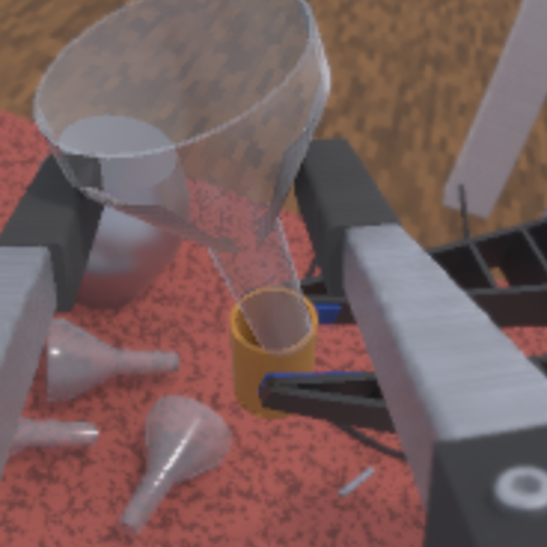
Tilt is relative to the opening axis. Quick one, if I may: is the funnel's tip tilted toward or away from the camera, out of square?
Away
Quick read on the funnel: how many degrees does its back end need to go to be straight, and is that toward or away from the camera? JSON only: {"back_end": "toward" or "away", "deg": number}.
{"back_end": "away", "deg": 2}
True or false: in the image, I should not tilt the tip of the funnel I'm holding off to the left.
False
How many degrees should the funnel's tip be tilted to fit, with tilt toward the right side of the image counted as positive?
-15°
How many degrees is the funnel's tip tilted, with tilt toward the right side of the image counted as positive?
15°
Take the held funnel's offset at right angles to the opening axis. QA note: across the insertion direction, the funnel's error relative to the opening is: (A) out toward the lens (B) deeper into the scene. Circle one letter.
A
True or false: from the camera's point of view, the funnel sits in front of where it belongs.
True
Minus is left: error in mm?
3 mm
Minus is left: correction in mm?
-3 mm
